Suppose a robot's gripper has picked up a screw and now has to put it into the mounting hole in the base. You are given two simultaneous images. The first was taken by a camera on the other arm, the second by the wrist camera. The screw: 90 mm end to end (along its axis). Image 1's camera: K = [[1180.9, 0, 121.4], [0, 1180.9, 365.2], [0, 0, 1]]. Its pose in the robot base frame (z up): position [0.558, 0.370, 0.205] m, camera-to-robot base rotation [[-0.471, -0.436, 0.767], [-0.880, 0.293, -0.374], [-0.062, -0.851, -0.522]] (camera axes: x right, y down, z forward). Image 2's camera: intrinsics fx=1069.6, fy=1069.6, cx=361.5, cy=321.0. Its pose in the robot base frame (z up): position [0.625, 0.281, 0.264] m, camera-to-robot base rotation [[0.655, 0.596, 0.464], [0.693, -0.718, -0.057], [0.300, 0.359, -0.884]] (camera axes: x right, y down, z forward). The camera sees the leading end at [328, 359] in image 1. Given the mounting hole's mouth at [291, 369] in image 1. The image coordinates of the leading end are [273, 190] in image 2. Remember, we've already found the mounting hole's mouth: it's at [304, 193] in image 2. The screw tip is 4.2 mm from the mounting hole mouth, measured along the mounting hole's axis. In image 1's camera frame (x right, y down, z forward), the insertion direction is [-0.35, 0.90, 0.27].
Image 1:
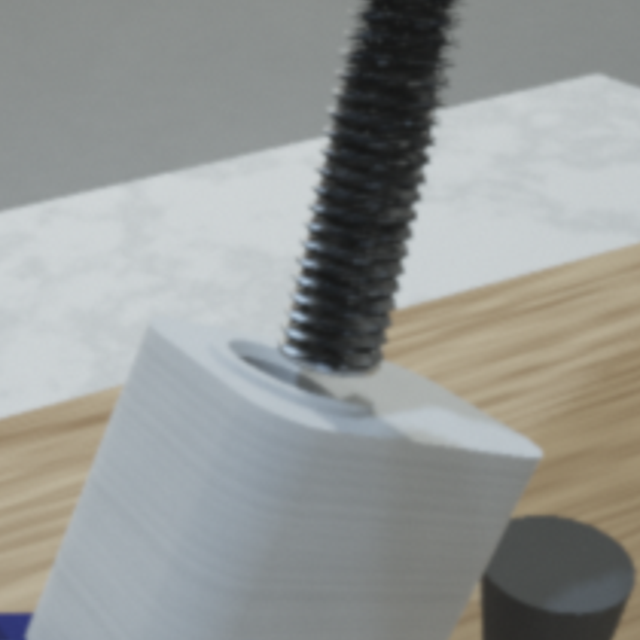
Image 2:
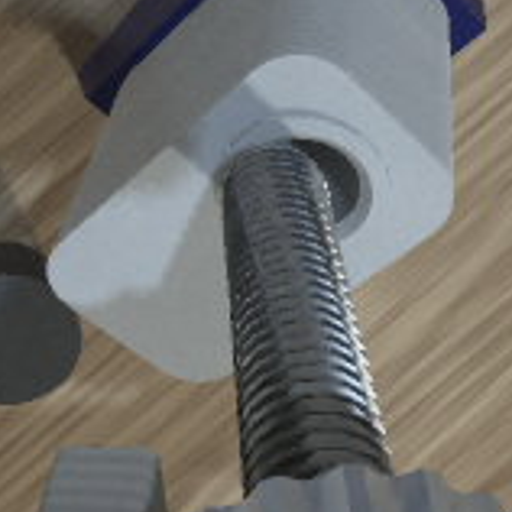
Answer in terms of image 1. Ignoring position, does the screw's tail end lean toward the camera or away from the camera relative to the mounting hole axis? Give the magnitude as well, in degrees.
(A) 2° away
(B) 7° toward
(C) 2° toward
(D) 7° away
B
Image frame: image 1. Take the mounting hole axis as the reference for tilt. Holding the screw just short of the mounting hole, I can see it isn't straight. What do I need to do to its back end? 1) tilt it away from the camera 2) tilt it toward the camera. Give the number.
1
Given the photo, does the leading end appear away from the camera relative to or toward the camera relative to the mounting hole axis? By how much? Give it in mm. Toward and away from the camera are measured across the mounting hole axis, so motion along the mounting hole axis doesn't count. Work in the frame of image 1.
3.0 mm toward
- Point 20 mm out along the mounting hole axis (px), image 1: [344, 247]
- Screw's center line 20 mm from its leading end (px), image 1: [357, 229]
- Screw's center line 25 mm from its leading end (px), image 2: [287, 284]
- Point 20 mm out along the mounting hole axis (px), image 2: [292, 276]
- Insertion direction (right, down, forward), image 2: [0.05, -0.67, 0.74]
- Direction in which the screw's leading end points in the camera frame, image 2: [-0.14, -0.58, 0.80]
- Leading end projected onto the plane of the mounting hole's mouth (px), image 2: [276, 174]
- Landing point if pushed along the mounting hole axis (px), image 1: [317, 384]
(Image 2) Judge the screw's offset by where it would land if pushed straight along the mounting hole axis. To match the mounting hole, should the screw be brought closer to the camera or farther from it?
Farther
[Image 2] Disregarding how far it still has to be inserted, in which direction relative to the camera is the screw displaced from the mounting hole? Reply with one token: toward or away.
toward
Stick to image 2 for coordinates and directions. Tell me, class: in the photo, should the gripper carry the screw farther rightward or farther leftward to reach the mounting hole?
It should carry it farther rightward.
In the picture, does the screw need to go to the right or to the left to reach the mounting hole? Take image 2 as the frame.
It needs to go to the right.
